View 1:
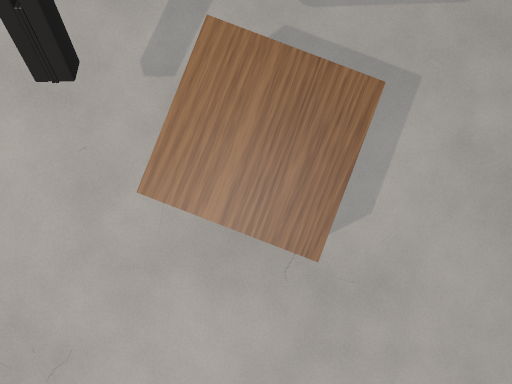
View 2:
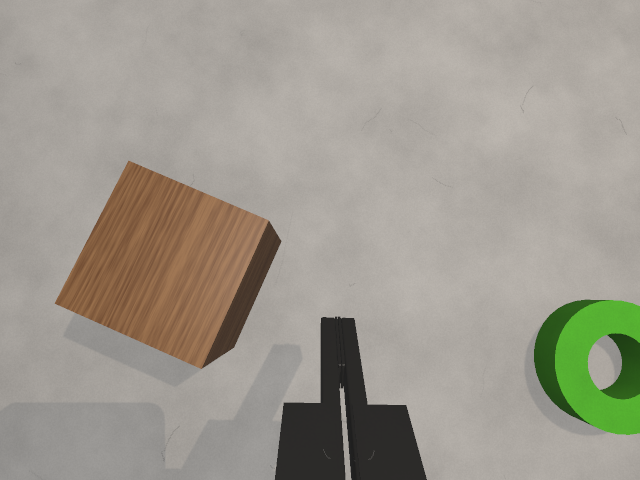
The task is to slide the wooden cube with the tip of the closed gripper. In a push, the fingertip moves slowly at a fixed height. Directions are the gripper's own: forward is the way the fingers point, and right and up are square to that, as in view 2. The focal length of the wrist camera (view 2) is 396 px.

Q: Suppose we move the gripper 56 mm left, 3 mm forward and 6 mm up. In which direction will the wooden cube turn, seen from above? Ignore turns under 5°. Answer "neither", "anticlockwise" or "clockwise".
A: clockwise
